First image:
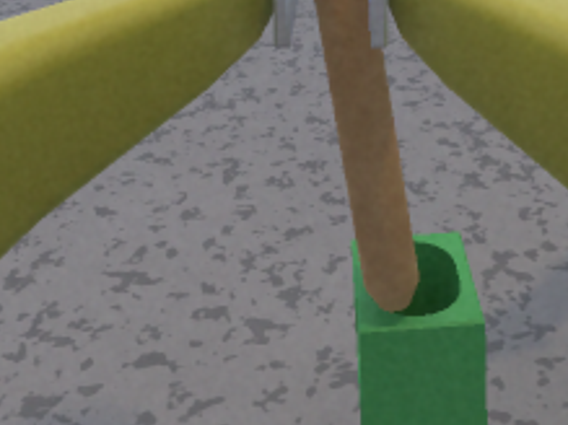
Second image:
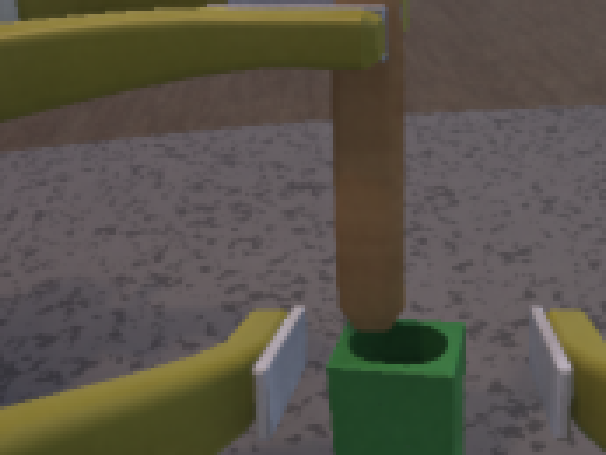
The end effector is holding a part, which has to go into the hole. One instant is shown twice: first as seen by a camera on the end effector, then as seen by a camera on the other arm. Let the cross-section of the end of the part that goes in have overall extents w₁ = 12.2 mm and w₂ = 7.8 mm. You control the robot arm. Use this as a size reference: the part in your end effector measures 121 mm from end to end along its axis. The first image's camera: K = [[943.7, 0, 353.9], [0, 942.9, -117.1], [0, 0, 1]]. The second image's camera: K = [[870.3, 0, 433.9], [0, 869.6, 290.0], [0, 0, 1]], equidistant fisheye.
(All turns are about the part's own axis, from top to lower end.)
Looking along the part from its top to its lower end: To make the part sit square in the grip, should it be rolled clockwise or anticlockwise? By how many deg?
6 degrees clockwise

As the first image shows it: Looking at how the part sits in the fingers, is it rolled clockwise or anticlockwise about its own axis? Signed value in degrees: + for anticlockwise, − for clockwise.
+6

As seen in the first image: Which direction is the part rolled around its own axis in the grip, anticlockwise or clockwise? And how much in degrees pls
6 degrees anticlockwise

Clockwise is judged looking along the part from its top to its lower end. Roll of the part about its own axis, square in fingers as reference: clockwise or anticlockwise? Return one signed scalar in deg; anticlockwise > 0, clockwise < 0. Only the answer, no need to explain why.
+6
